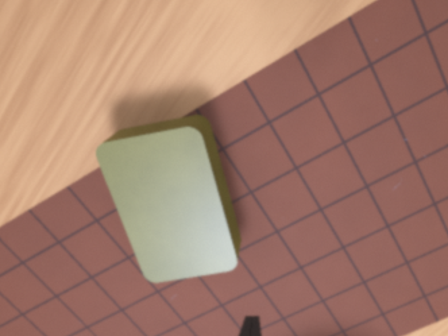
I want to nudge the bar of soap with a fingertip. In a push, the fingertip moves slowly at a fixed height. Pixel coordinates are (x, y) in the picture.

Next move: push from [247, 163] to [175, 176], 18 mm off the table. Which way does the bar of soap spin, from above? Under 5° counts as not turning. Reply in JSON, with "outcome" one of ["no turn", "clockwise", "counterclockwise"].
{"outcome": "counterclockwise"}

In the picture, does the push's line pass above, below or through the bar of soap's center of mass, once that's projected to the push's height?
Above it

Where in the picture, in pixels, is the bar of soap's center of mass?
[176, 201]

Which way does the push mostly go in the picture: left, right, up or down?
left
